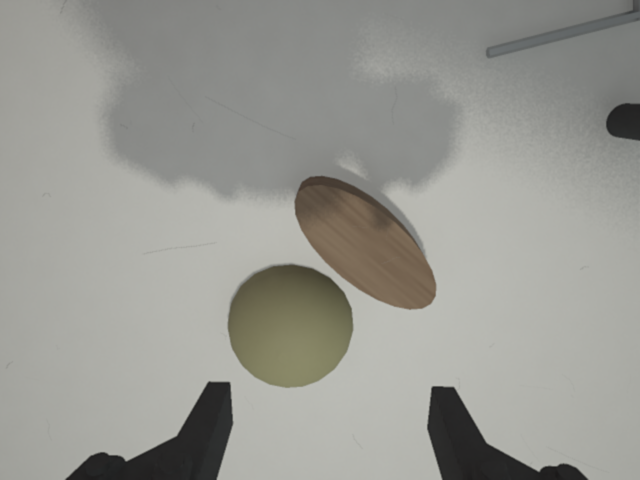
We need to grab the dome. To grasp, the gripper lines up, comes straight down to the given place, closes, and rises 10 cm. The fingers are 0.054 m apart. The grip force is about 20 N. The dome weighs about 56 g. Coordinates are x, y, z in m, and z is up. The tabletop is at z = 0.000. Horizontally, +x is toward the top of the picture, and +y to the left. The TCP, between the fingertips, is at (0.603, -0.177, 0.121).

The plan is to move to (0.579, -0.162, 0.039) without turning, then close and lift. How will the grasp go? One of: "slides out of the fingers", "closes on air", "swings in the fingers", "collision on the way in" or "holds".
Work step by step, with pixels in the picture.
Open fingertips: (239, 326) and (353, 328)
Their height above the table: 0.039 m
Way in: clear.
Between the pads: nothing. They close 0.005 m short of it.
Answer: closes on air
